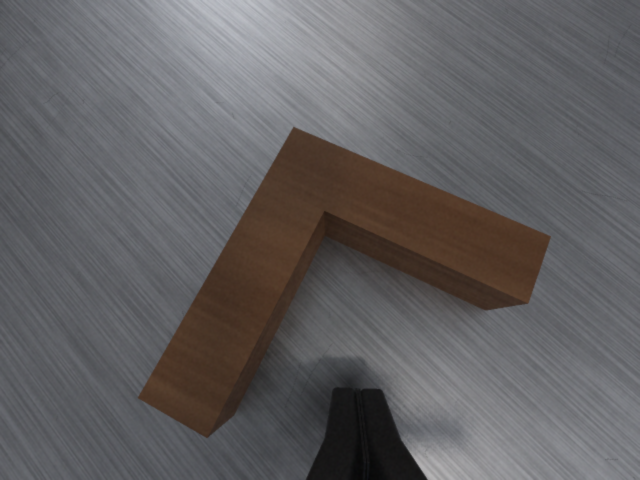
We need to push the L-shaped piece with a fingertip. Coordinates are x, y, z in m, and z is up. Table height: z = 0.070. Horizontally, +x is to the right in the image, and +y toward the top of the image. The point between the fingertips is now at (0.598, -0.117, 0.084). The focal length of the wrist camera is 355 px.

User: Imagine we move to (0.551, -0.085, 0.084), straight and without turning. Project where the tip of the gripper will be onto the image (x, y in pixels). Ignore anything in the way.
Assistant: (217, 316)

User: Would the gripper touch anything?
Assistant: Yes.

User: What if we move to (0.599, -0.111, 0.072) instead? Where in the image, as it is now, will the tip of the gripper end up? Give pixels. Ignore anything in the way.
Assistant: (355, 395)

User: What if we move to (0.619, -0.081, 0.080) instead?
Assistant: (410, 306)
